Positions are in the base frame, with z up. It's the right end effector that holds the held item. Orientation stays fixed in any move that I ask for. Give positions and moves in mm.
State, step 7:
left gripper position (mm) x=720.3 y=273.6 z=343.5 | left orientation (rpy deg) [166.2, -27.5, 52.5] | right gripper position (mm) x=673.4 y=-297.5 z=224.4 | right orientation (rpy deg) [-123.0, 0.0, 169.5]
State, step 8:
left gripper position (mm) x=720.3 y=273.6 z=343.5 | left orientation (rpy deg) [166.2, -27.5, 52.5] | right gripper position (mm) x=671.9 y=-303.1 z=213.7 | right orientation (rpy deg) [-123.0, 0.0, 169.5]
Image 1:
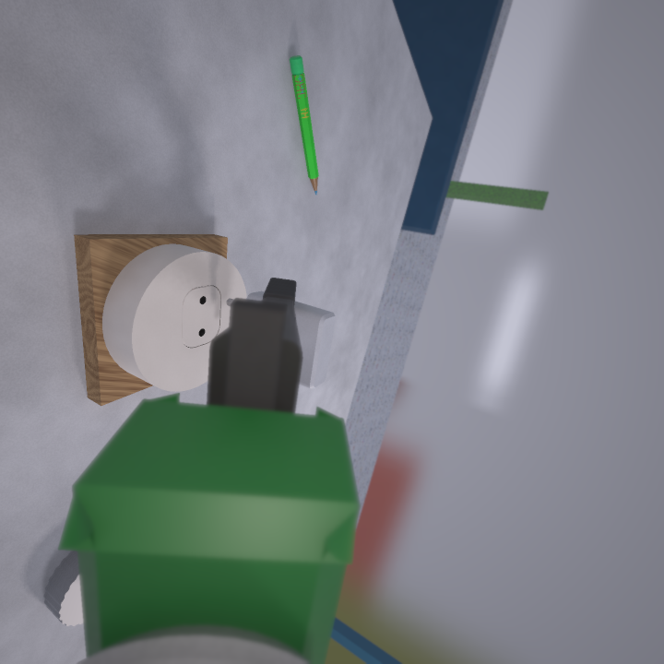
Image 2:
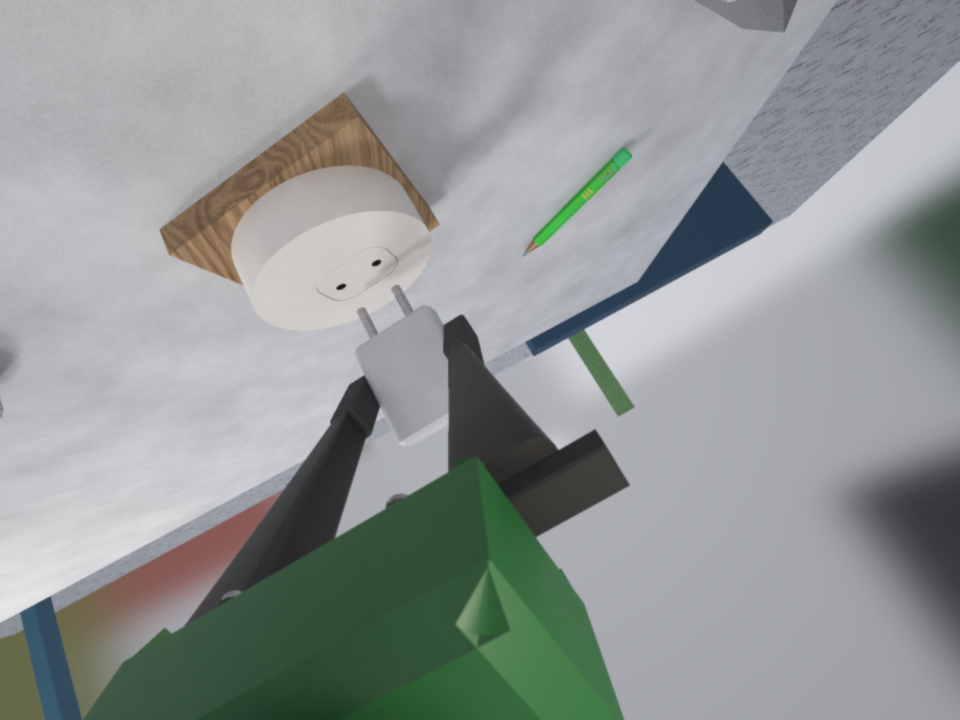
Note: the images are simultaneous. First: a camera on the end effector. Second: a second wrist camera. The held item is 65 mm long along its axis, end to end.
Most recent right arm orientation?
[-123.0, 0.0, 169.5]
